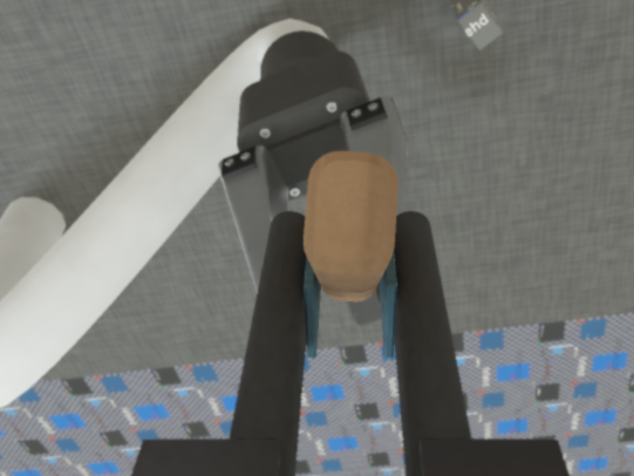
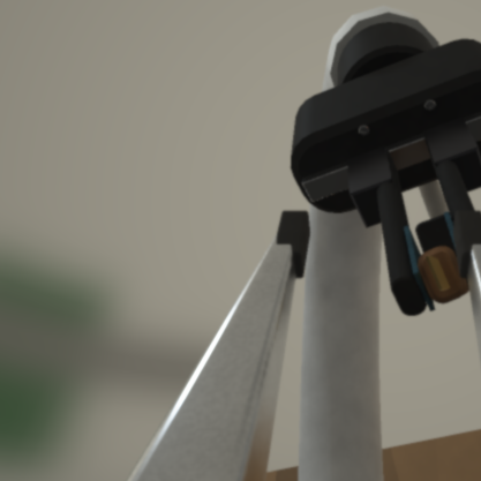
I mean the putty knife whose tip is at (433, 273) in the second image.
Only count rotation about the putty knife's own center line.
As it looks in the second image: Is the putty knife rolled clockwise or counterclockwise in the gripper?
Counterclockwise
